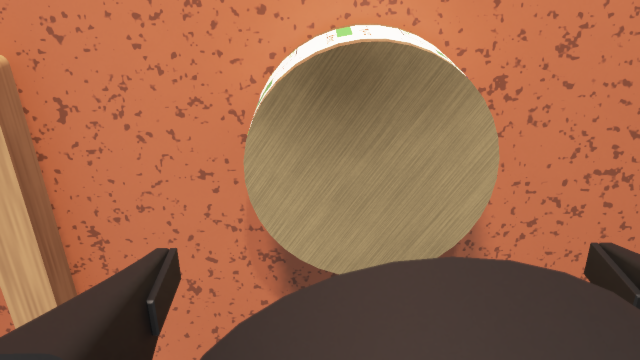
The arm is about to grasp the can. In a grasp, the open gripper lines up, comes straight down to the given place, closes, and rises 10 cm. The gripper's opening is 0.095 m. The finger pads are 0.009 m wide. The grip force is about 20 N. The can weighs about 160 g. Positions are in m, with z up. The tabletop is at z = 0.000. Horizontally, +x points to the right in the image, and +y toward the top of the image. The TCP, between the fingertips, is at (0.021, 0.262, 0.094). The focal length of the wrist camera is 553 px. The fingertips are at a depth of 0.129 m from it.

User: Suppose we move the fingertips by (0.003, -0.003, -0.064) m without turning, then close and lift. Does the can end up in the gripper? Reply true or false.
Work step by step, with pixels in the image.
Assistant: Open fingertips: (232, 165) and (511, 162)
Their height above the table: 0.030 m
Way in: clear.
The fingers overlap it by 0.005 m from their tips.
Width at the pads: 0.084 m
Once gripped, the pads press on it head-on.
Weight: about 160 g
Center of mass: (366, 151), 0.001 m horizontally from the middle of where it's gripped
The pads can hold that.
Answer: true
